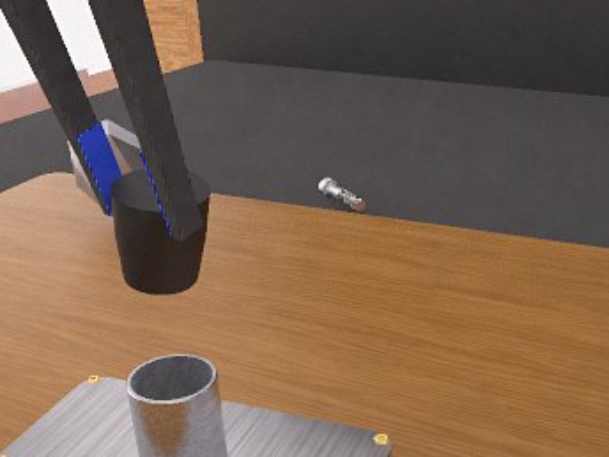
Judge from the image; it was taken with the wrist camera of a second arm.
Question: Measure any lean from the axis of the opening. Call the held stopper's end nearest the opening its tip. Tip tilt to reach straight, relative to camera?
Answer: 7° toward the camera.
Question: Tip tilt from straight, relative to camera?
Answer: 7° away from the camera.
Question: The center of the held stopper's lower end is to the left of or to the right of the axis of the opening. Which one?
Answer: Right
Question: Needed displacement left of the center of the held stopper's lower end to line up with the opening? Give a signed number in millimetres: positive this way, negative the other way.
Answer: 1.9
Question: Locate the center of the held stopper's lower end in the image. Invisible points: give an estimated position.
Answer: (160, 275)
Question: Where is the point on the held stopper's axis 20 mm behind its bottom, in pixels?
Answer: (160, 224)
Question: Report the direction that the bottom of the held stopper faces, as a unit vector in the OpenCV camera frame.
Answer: [-0.03, 0.82, 0.58]
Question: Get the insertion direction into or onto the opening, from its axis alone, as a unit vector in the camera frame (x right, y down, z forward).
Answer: [0.11, 0.87, 0.48]
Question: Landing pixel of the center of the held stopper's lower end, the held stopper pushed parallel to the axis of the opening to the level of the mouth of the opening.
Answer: (176, 377)
